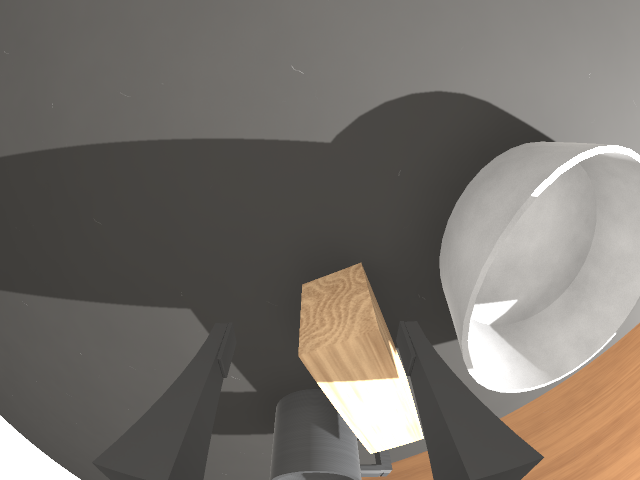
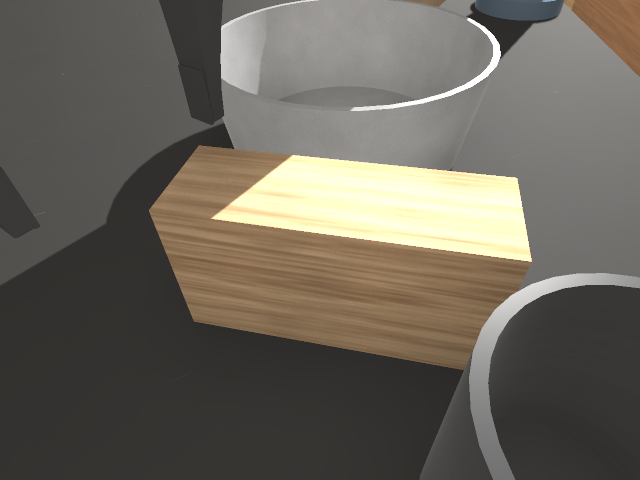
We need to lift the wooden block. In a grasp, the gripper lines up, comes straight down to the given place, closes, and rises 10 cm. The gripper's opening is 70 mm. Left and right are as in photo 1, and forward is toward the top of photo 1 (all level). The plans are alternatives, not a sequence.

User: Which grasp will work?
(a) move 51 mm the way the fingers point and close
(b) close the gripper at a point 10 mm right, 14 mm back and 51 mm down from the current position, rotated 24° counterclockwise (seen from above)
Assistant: (b)

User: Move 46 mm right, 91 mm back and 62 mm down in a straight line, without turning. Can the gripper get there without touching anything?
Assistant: Yes

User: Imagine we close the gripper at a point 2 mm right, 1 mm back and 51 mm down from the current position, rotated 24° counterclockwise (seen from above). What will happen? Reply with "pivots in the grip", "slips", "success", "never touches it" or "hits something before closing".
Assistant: never touches it
